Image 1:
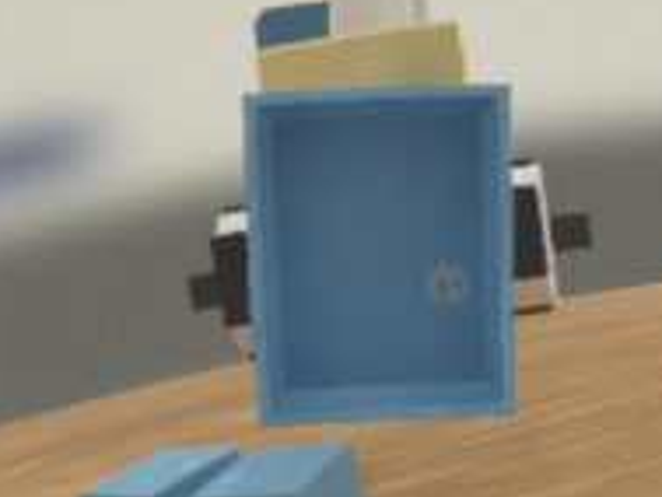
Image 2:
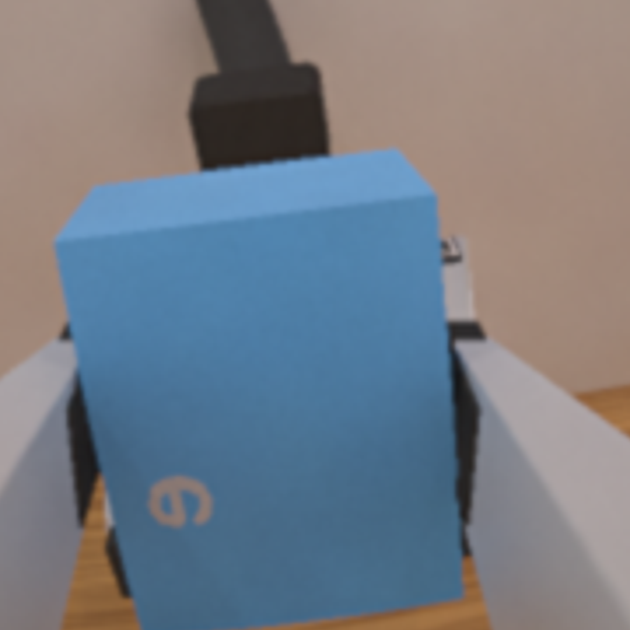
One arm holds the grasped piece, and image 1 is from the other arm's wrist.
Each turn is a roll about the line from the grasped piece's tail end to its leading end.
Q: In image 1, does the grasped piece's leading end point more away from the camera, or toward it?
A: toward
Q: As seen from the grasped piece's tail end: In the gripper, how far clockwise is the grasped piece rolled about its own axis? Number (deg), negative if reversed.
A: -7
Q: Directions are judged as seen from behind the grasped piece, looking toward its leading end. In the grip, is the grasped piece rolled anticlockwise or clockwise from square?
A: anticlockwise
